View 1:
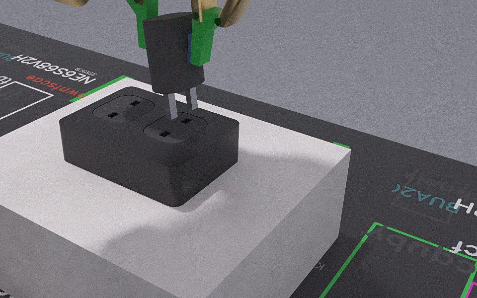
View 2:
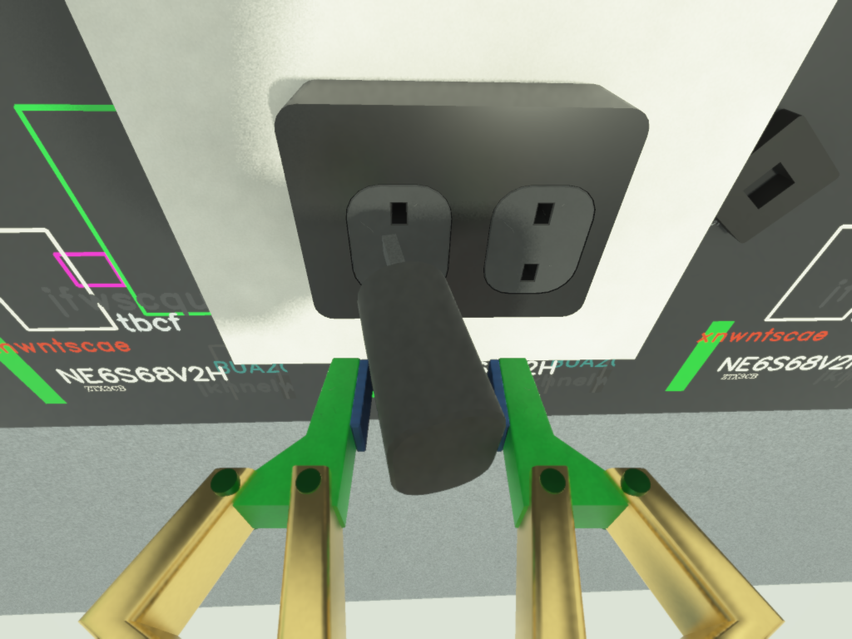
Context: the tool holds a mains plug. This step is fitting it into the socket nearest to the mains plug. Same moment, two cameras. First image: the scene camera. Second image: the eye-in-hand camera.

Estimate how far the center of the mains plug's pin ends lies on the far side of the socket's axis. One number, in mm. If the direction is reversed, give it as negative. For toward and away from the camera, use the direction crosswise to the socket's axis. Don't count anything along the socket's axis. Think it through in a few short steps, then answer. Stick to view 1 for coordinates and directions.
View 1: leading end at (182, 113), socket at (175, 127)
View 2: leading end at (391, 271), socket at (400, 245)
Let g be the gap along the axis, d the offset away from view 1's camera, and s the offset to the right in view 1
s ≈ 4.7 mm
In view 1 it looks 8.3 mm out along the axis: 0.88 g + 0.47 d = 8.3
In view 2 it looks -2.5 mm across the axis (right is positive): 0.66 d - 0.76 s = -2.5
Solving: g = 8.6 mm, d = 1.6 mm
Answer: 1.6

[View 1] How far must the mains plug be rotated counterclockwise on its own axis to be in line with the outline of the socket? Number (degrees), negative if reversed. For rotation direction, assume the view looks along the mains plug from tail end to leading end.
-1

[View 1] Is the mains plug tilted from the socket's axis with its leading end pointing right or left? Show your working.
Leading end at (182, 113)
50 mm back along its center line: (172, 35)
If it were straight, that would be at (181, 39)
The difference has a component of 9.1 px left
At about 1.66 px/mm, that's 9.1 / 1.66 = 5.5 mm
Its tail end leans asin(5.5 / 50) = 6° that way, so its leading end points right
Answer: right

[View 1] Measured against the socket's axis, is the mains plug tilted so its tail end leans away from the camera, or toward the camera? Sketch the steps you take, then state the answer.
If it were straight, the mains plug would be seen about 63° from end-on
It's seen about 75° from end-on
Its tail end leans 75 - 63 = 12° away from the camera, so its leading end points toward the camera
Answer: away

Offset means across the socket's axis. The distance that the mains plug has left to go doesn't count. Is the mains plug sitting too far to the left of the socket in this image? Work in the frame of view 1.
No

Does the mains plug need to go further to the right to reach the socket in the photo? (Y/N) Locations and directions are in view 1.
N
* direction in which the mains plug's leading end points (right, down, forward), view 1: [0.10, 0.94, 0.33]
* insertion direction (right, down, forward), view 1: [-0.03, 0.86, 0.51]
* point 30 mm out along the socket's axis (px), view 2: (398, 305)
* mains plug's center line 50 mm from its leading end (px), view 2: (432, 411)
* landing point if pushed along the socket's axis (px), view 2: (392, 256)
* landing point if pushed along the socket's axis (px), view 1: (183, 125)

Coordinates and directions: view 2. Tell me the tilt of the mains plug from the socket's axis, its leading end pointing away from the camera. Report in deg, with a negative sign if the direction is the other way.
-5

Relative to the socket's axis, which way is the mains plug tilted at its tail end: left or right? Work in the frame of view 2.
right

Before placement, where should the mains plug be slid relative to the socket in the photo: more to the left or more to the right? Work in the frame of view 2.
It should be slid more to the right.

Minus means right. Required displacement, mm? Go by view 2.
-2.5 mm
